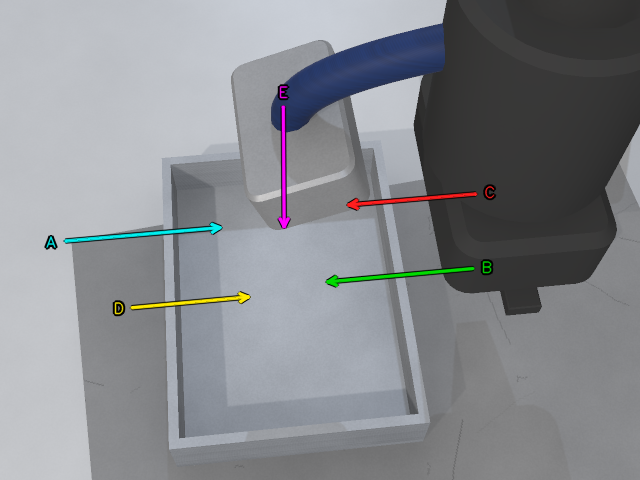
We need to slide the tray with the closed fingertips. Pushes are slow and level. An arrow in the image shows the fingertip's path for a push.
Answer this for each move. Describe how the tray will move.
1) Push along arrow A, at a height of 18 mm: It slides, and turns clockwise by about 10° (seen from above).
